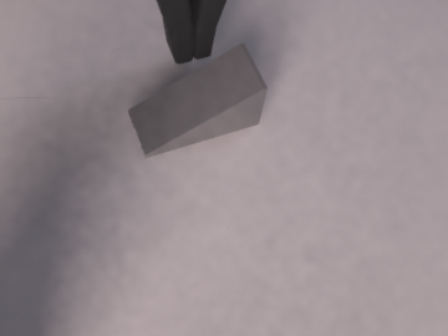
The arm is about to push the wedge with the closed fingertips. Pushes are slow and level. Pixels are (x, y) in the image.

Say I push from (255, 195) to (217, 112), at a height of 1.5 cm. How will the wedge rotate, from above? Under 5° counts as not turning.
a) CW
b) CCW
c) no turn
c
